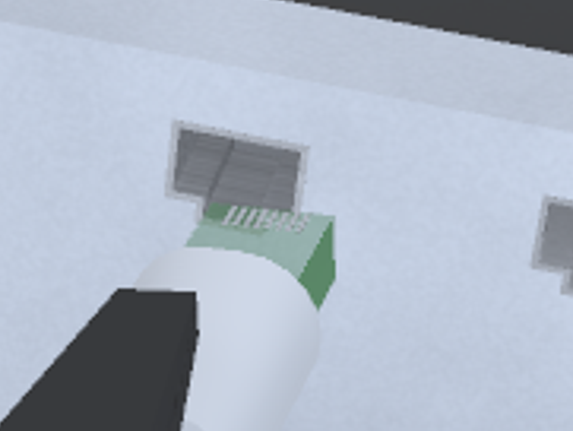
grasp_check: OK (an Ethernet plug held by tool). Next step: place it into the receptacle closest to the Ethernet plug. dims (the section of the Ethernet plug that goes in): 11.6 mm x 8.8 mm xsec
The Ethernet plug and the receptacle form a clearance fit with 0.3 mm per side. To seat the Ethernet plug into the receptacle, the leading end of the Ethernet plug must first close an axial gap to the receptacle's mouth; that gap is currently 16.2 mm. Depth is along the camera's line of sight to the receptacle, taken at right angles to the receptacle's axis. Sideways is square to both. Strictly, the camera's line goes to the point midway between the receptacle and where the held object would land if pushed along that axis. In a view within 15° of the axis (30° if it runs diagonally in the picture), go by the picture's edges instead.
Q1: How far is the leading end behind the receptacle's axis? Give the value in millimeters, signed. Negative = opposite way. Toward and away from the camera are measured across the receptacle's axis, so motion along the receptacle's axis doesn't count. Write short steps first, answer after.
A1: Leading end at x=274, y=239, receptacle at x=236, y=171
Gap along the axis ≈ 16.2 mm
Pushed straight in, it lands at x=306, y=159
Its miss has a component of 38.4 px toward the viewer
Scale that way ≈ 8.9 px/mm
Offset = 38.4 / 8.9 = 4.3 mm
Answer: -4.3

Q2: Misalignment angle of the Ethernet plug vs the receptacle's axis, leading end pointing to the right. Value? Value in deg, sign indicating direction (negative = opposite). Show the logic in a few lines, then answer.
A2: Leading end at x=274, y=239
20 mm back along its center line: x=210, y=347
If it were straight, that would be at x=229, y=351
The difference has a component of 18.7 px to the left
At about 11.62 px/mm, that's 18.7 / 11.62 = 1.6 mm
Its tail end leans asin(1.6 / 20) = 5° that way, so its leading end points to the right
Answer: 5

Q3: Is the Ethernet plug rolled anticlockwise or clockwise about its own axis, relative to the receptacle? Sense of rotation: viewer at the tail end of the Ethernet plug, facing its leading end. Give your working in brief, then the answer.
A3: Across its leading end, its midline runs from x=214, y=233 to x=335, y=246
Matched to the receptacle, that would run from x=214, y=225 to x=334, y=254
So it's rolled about 9° anticlockwise
Answer: anticlockwise
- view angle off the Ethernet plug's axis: 33°
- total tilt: 5°
